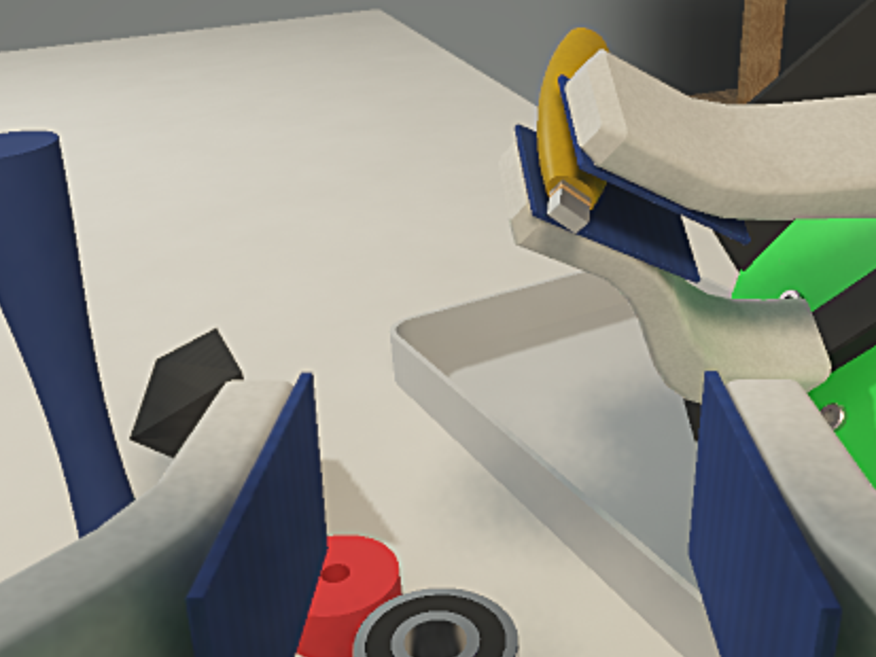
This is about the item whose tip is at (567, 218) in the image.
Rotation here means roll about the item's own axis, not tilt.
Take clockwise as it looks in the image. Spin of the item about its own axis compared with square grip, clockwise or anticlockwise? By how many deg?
0.0°
